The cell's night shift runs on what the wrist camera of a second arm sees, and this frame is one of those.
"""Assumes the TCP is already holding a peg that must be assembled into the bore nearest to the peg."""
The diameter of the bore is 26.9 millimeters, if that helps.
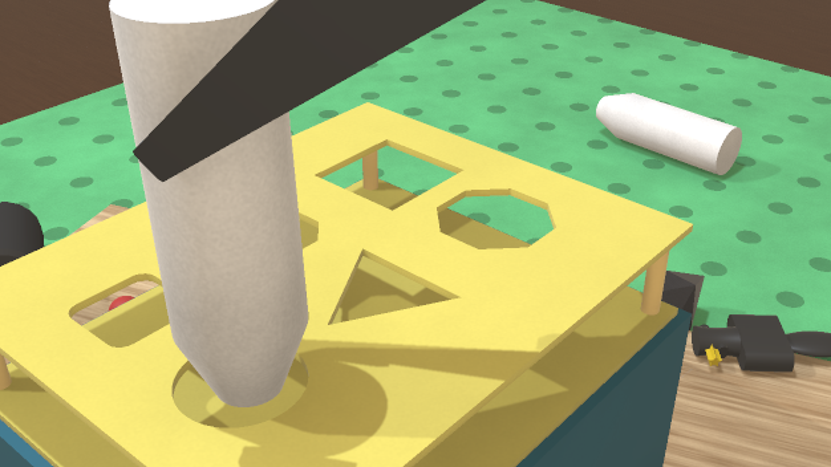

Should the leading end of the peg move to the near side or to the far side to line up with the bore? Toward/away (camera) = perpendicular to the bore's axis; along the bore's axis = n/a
Far side
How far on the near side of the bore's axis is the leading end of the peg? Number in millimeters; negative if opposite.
2.2
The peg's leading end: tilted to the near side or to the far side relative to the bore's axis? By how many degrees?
2° to the near side
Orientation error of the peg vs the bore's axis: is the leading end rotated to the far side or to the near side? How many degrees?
2° to the near side
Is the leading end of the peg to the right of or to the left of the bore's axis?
Right
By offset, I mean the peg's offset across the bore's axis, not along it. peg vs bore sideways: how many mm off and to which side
1.6 mm, right
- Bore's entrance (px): (240, 380)
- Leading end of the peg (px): (249, 385)
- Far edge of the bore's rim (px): (235, 340)
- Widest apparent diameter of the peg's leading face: 68 px
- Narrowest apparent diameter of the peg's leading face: 42 px
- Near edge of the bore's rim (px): (246, 426)
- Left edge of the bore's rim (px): (171, 391)
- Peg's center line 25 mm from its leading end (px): (234, 279)
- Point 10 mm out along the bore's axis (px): (235, 341)
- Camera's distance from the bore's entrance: 19.3 cm
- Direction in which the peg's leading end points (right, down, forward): [0.01, 0.85, 0.52]
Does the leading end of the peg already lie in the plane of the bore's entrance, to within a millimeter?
Yes
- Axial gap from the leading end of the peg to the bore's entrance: 0.4 mm
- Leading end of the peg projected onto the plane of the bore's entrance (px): (250, 386)
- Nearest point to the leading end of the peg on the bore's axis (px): (240, 379)
